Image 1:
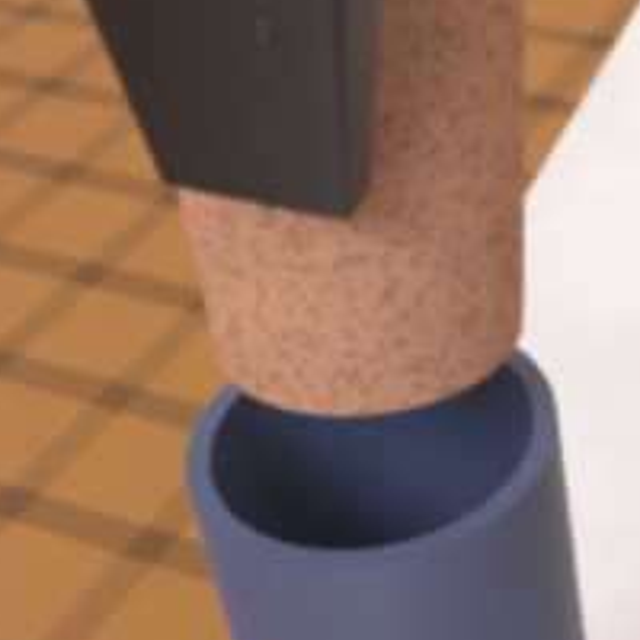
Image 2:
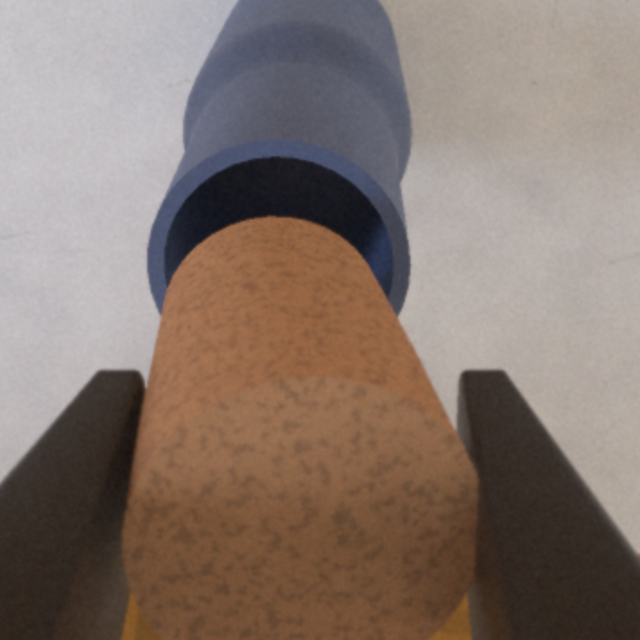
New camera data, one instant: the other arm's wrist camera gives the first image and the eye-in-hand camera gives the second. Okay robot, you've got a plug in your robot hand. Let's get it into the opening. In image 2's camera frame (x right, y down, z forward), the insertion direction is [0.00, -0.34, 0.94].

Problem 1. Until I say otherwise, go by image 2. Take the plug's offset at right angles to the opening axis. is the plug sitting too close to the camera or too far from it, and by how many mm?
too far from the camera, 2 mm
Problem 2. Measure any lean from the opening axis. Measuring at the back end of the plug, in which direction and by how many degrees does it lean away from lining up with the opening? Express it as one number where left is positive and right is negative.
-7°
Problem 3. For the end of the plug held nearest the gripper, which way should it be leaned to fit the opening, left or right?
left
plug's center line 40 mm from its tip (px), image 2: (302, 513)
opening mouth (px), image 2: (278, 267)
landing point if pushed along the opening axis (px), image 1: (392, 435)
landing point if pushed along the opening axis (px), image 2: (278, 282)
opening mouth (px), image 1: (372, 432)
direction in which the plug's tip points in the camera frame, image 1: [0.02, 0.88, 0.48]
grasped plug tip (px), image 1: (371, 327)
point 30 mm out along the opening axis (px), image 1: (314, 147)
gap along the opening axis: 12 mm
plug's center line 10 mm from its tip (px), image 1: (359, 223)
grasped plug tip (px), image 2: (273, 321)
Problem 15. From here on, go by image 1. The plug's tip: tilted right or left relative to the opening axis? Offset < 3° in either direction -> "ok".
left
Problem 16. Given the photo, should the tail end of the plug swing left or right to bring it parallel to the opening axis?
left
